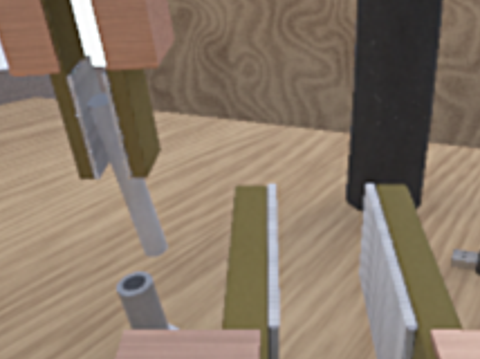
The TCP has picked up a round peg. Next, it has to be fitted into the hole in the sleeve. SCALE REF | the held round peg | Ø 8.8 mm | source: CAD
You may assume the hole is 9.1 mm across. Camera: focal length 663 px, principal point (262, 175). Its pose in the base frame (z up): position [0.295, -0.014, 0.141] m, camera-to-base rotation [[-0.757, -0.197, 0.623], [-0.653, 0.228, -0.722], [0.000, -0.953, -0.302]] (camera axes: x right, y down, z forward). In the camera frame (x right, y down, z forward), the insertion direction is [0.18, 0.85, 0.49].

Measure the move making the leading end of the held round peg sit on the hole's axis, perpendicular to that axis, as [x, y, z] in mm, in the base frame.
[2.3, 11.4, -3.4]

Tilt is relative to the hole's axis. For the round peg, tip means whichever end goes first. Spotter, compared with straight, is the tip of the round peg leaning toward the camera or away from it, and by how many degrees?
Away from the camera, 5.9°

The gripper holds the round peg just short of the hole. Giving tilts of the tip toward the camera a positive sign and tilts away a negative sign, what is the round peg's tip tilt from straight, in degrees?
-5.9°

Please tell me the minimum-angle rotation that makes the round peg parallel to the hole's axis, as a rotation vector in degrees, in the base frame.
[4, 4, -1]

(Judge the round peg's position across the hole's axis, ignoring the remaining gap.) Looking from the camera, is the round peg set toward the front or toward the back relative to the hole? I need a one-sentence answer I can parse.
It is set toward the back.

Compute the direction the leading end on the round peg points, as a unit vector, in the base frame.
[0.07, -0.35, -0.93]

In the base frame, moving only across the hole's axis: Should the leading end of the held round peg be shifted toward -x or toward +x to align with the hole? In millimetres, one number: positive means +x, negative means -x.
2.3

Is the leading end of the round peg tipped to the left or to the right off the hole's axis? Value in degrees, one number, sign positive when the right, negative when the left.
1.6

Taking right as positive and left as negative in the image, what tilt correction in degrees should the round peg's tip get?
-1.6°

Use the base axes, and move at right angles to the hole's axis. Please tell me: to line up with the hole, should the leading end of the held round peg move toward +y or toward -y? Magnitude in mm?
11.4 mm +y
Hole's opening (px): (134, 282)
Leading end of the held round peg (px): (156, 248)
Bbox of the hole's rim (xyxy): [122, 274, 146, 291]
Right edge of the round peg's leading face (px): (167, 244)
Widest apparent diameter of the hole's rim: 25 px
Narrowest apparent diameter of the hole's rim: 14 px
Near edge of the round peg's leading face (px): (158, 256)
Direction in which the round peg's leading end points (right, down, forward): [0.18, 0.79, 0.58]
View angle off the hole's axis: 54.7°
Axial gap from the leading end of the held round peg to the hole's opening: 8.0 mm
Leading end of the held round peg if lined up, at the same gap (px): (127, 265)
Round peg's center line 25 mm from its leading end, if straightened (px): (137, 192)
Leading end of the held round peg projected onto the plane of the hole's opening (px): (161, 266)
